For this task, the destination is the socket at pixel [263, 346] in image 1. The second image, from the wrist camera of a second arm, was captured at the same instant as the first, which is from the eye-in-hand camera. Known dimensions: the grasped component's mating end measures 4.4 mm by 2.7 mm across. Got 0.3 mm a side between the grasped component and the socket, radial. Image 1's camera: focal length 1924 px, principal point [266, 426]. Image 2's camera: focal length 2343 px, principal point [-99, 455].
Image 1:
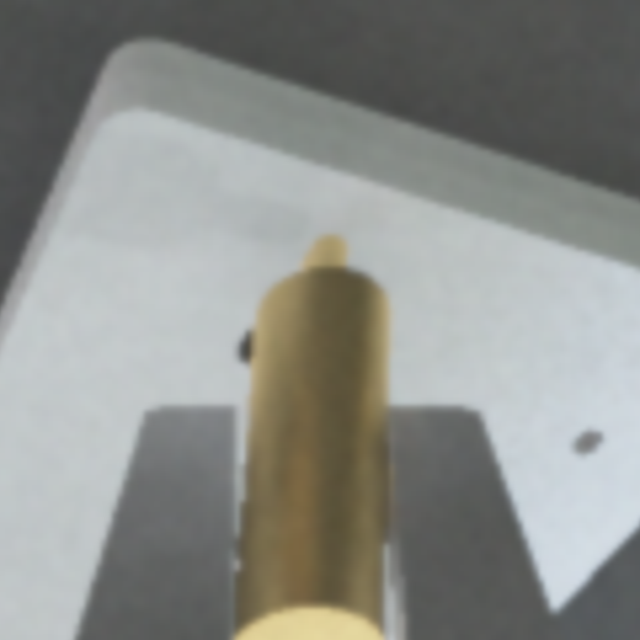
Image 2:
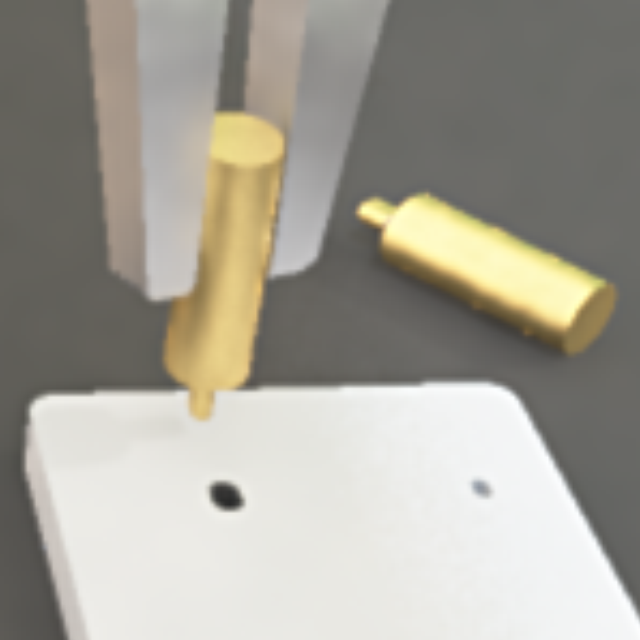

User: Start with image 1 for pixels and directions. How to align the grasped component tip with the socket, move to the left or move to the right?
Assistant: Left
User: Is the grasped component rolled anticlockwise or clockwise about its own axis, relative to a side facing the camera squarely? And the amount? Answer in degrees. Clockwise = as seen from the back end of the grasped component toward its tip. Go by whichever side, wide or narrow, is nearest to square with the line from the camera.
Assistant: Unclear from this view: probably between 29° clockwise and 6° anticlockwise. A closer look or another angle would help.
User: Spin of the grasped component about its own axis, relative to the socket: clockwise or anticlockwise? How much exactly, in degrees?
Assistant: Unclear from this view: probably between 13° clockwise and 20° anticlockwise. A closer look or another angle would help.
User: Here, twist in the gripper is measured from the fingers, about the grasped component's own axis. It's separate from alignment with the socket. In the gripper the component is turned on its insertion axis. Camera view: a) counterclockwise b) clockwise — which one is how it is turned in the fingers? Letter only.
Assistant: b
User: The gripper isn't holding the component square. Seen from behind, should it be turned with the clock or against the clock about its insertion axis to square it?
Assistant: It should be turned against the clock.
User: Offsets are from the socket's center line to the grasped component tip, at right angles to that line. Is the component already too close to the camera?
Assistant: Yes
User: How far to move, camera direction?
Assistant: 13.2 mm away from the camera.
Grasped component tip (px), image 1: [325, 253]
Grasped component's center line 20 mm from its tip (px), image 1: [315, 464]
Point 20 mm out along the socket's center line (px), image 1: [249, 548]
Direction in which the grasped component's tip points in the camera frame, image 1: [0.05, -0.78, 0.63]
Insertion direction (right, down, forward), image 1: [0.05, -0.78, 0.63]
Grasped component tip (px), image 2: [199, 410]
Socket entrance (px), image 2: [225, 496]
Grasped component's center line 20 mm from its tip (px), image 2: [221, 262]
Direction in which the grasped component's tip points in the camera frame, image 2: [-0.04, 0.80, 0.59]
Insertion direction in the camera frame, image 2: [-0.04, 0.80, 0.59]
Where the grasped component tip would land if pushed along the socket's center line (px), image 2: [197, 423]
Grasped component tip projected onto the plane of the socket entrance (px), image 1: [326, 235]
